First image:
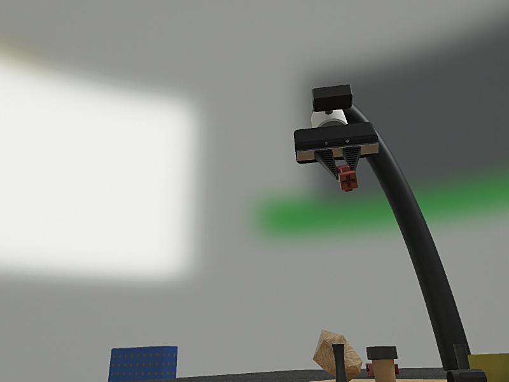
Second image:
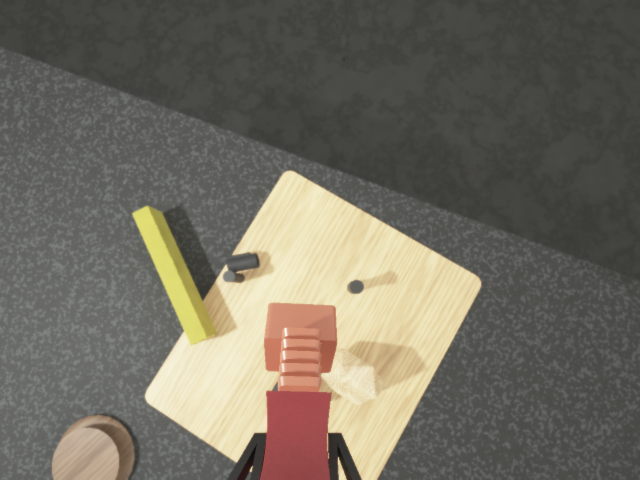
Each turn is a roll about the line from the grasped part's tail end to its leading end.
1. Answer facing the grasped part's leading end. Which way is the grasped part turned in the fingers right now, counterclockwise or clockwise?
Counterclockwise
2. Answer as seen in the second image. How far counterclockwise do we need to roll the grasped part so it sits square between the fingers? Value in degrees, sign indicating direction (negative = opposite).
+5
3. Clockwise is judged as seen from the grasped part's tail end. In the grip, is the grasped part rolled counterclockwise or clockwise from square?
Clockwise
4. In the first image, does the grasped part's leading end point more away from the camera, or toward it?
Toward
